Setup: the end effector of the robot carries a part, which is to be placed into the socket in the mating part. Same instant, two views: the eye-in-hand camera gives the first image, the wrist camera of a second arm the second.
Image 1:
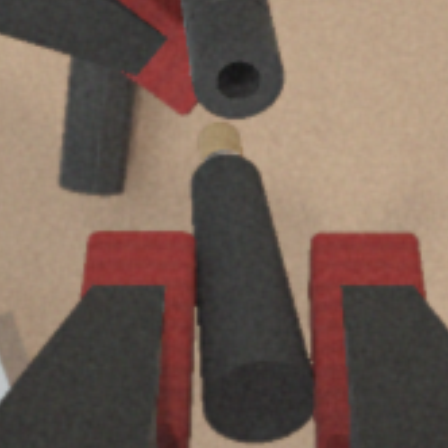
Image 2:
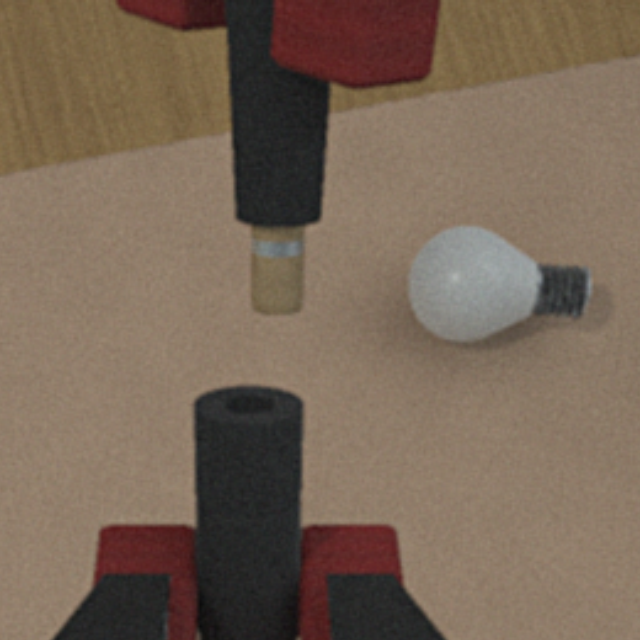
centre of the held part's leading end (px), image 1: [218, 138]
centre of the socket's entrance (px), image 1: [238, 80]
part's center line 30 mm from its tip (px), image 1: [256, 377]
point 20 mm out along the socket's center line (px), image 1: [262, 215]
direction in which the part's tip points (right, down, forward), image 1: [-0.09, -0.67, 0.73]
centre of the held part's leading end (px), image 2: [277, 308]
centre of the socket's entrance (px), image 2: [248, 404]
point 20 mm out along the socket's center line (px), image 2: [249, 134]
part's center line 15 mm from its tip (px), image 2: [280, 91]
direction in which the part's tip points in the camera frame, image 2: [0.00, 0.87, 0.50]
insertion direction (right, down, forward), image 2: [0.00, 0.87, 0.50]
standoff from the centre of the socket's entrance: 8.1 mm
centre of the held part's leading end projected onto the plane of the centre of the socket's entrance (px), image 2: [275, 411]
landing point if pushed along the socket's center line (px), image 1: [211, 87]

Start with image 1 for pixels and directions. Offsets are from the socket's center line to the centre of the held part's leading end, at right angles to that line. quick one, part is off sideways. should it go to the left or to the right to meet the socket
to the right

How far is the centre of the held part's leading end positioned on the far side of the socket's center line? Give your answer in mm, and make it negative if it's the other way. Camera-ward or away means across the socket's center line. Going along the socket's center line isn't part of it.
0.3

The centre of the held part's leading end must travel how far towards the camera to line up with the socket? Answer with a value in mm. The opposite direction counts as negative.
0.3

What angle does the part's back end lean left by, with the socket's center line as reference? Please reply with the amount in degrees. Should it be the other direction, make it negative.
-0.1

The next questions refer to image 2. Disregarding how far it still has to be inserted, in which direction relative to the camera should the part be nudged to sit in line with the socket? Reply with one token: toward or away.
away

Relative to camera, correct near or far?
Far

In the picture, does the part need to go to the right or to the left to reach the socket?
It needs to go to the left.
